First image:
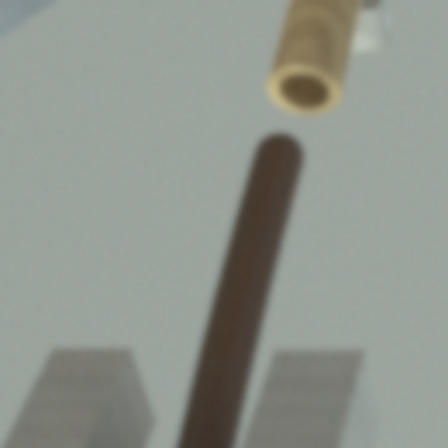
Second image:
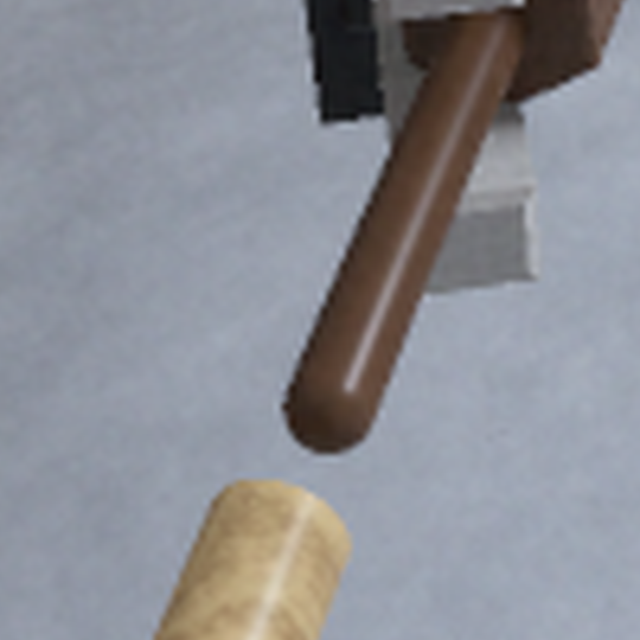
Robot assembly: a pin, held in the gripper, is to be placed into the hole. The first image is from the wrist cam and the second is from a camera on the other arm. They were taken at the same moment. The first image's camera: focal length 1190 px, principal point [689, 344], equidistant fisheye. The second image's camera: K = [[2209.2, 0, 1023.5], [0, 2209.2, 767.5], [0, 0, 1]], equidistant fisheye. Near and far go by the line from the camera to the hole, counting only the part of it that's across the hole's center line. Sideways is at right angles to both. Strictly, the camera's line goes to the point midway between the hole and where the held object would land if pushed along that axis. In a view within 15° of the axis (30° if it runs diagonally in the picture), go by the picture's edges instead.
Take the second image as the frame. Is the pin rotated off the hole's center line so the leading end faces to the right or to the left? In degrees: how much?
1° right
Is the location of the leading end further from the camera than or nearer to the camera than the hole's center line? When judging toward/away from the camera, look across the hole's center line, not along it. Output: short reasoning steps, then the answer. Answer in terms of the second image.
The second image: leading end at [316, 442], hole at [279, 531]
The first image: leading end at [285, 137], hole at [304, 91]
Let g be the gap along the axis, d the offset away from the second image's camera, and s the offset to the right in the second image
s ≈ 0.0 mm
In the second image it looks 5.2 mm out along the axis: 0.78 g - 0.62 d = 5.2
In the first image it looks -0.9 mm across the axis (right is positive): 0.71 d + 0.71 s = -0.9
Solving: g = 5.7 mm, d = -1.3 mm
Answer: nearer
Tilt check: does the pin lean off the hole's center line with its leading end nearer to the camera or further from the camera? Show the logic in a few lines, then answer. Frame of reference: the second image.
Leading end at [316, 442]
30 mm back along its center line: [459, 96]
If it were straight, that would be at [458, 116]
The difference has a component of 19.3 px nearer to the camera
At about 12.09 px/mm, that's 19.3 / 12.09 = 1.6 mm
Its tail end leans asin(1.6 / 30) = 3° that way, so its leading end points further from the camera
Answer: further
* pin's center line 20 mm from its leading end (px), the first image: [238, 308]
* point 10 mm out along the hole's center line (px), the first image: [287, 168]
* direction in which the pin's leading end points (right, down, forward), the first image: [0.04, -0.88, 0.47]
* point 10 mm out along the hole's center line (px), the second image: [332, 402]
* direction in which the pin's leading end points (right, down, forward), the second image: [-0.10, 0.82, -0.56]
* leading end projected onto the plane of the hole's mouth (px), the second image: [285, 518]
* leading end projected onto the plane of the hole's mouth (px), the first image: [294, 94]
